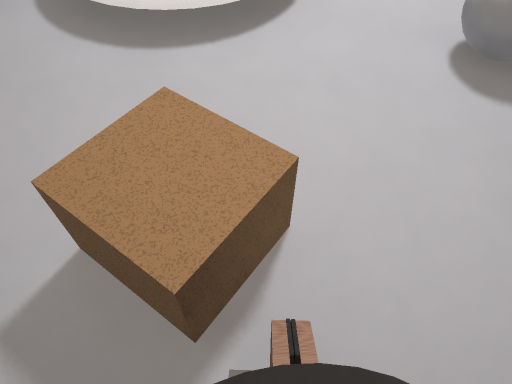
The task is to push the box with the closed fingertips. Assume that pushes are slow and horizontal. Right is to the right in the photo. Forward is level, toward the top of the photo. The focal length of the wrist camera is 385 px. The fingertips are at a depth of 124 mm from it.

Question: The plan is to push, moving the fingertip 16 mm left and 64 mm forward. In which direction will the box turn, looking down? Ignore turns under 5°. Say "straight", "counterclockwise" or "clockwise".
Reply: counterclockwise

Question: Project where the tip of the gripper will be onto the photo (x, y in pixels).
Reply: [244, 185]

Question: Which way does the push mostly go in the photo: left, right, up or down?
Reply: up

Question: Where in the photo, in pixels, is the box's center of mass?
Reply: [178, 207]

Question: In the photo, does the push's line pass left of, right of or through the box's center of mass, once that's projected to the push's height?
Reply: Right of it

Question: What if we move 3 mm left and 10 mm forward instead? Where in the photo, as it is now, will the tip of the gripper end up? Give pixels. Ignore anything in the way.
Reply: [277, 311]

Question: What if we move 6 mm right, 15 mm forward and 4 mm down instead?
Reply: [302, 301]

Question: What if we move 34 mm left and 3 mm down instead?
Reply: [184, 344]

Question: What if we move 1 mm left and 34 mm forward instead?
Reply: [281, 248]
